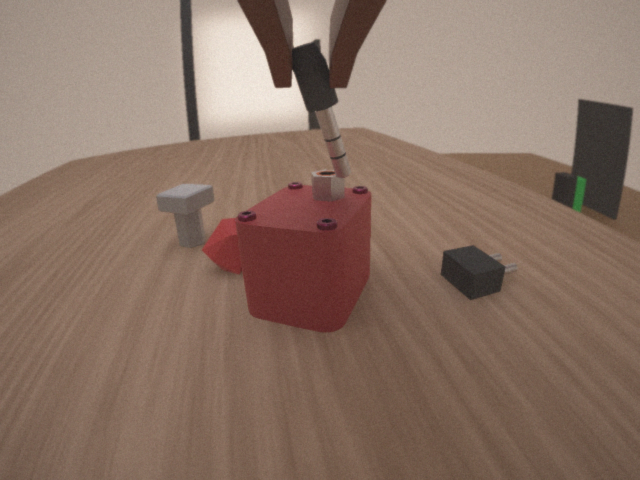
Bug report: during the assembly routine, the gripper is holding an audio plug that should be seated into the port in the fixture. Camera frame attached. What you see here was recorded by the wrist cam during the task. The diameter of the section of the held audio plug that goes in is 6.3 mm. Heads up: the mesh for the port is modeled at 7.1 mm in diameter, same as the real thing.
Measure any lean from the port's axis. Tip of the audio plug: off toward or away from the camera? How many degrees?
Away, 14°

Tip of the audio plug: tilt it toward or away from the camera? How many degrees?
Toward, 14°

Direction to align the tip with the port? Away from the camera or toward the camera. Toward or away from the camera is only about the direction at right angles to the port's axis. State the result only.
Away

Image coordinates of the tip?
[343, 175]

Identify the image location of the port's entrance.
[327, 173]

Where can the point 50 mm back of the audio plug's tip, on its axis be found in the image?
[305, 53]

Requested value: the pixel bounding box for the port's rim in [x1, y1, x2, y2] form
[319, 171, 335, 175]

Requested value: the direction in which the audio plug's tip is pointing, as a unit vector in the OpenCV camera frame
[0.29, 0.77, 0.58]

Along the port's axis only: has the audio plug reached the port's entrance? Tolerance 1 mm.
Yes

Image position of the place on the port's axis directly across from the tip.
[327, 171]

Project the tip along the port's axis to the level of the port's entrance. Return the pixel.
[344, 177]

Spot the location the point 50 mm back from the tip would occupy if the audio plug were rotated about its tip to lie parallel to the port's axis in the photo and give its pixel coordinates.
[340, 47]
